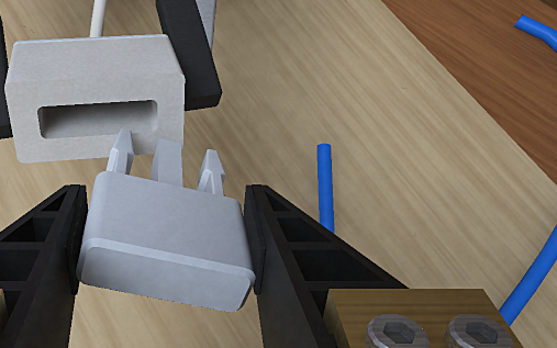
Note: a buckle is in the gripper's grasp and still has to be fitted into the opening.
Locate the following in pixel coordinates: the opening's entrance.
(99, 119)

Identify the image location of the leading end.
(165, 153)

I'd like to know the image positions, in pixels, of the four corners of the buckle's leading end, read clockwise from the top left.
(120, 128), (218, 151), (208, 177), (113, 156)

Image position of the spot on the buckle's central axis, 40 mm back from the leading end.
(165, 268)

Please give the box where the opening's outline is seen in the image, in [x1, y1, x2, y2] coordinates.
[36, 99, 157, 139]

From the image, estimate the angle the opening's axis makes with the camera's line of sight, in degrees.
29 degrees

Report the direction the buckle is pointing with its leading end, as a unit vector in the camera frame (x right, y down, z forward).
[0.00, -0.55, 0.84]

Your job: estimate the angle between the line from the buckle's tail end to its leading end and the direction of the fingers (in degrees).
0 degrees

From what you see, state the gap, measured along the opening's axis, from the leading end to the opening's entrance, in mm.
1.9 mm

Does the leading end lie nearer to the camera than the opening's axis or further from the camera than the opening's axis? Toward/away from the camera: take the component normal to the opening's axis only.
Further

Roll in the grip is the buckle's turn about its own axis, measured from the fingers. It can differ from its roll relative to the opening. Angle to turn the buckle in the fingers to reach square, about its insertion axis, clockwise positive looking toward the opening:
-15°

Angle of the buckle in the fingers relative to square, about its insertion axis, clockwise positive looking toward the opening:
+15°

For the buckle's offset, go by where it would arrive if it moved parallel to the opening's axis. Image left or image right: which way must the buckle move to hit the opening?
Image left

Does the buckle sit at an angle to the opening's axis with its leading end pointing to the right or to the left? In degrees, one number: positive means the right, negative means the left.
+8

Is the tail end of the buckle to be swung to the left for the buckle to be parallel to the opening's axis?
No

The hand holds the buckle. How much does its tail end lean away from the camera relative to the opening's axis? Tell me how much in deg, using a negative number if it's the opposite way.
-4

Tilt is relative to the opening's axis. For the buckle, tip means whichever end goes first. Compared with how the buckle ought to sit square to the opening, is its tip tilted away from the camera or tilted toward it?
Away from the camera

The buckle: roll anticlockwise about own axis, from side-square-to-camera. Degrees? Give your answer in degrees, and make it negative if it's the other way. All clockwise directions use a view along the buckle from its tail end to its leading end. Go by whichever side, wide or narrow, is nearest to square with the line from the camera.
-15

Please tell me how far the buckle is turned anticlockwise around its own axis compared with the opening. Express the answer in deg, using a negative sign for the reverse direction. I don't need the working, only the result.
-15

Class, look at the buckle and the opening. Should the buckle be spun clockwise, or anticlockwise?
anticlockwise
